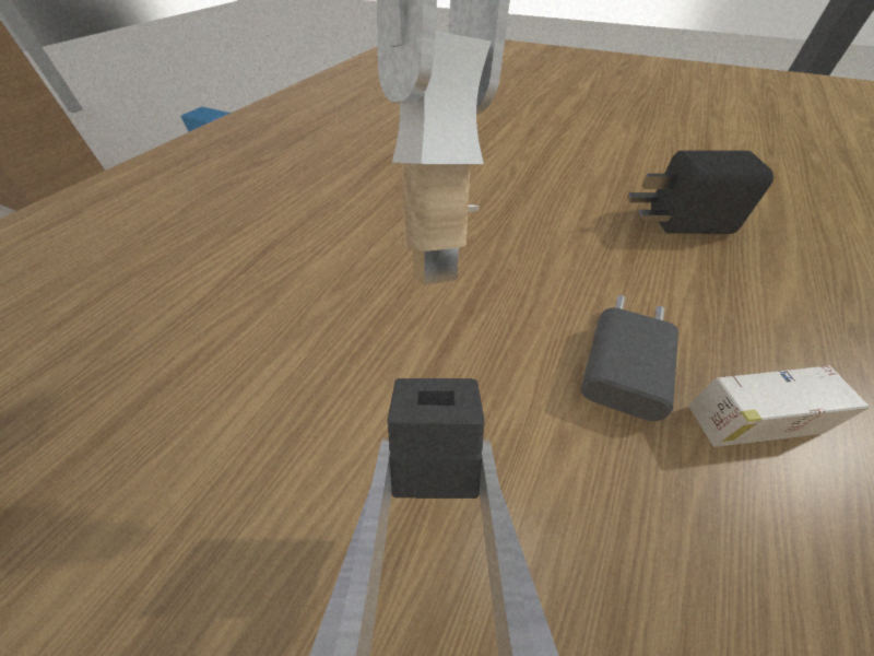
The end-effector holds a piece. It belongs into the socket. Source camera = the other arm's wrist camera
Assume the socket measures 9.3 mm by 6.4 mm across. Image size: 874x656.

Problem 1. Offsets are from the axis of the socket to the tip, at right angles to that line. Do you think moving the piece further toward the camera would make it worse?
No

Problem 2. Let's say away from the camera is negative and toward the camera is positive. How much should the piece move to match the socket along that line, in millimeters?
+8.4 mm
